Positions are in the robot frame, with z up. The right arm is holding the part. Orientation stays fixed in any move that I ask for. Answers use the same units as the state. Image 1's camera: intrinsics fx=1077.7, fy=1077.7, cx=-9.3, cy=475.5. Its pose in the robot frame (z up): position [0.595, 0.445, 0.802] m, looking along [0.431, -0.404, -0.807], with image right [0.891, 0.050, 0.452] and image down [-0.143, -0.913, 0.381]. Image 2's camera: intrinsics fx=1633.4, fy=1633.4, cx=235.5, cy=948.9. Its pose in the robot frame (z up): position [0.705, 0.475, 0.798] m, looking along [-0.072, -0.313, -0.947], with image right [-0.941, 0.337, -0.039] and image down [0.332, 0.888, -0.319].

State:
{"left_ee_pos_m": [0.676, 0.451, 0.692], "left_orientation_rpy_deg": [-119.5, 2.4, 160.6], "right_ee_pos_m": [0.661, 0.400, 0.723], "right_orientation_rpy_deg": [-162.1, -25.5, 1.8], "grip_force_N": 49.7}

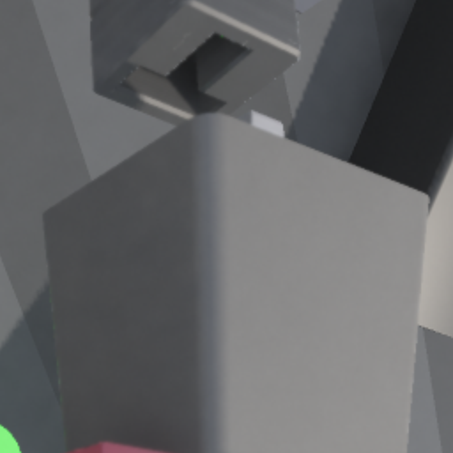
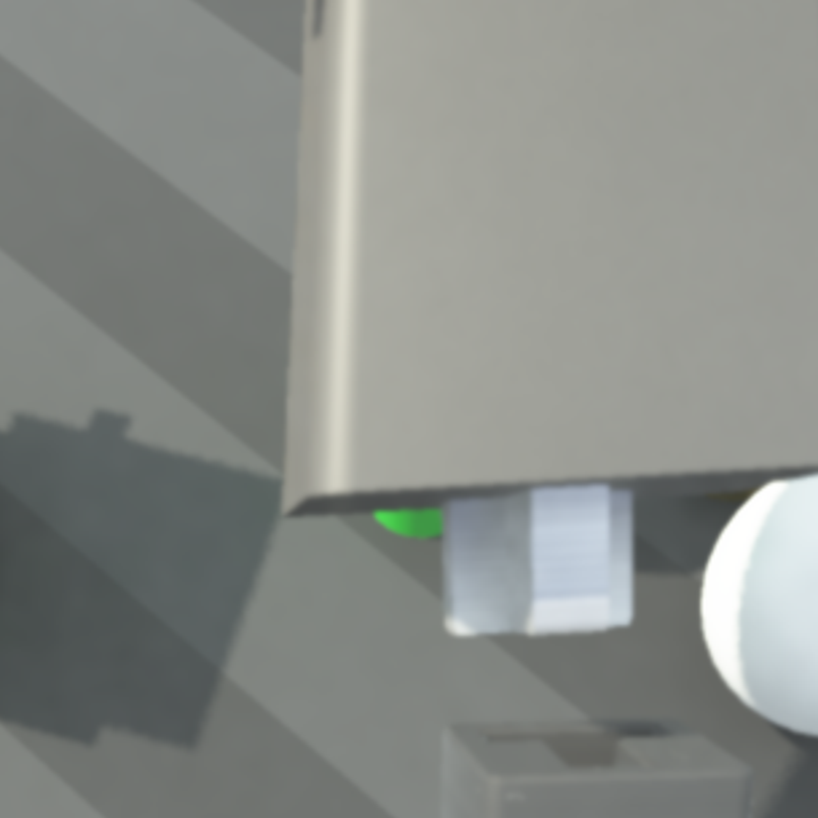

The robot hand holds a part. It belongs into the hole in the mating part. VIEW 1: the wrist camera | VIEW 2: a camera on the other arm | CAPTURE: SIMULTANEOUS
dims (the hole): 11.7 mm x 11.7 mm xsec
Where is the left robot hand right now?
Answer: [0.676, 0.451, 0.692]

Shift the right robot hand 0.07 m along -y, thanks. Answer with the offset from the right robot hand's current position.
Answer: [0.000, -0.070, 0.000]
